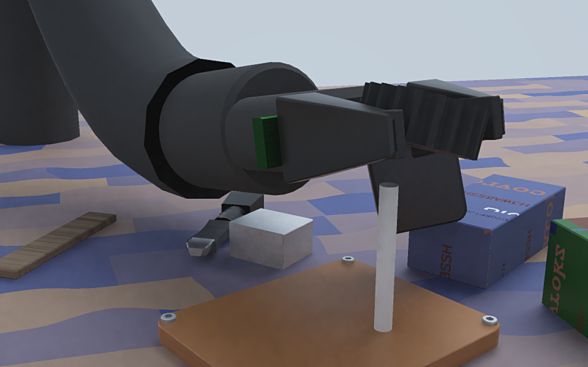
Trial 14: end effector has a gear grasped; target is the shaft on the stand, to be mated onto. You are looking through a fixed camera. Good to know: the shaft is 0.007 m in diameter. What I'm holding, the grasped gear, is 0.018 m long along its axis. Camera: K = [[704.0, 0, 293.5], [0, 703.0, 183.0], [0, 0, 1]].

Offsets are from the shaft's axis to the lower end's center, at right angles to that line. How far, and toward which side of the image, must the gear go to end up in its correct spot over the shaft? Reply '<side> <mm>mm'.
left 8.3mm

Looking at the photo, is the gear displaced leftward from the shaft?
No

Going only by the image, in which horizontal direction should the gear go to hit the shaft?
Leftward

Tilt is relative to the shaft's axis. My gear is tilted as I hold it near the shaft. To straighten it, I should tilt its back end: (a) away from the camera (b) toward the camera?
b

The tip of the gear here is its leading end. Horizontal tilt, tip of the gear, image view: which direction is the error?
Left

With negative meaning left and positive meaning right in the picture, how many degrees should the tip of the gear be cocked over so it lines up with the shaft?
12°
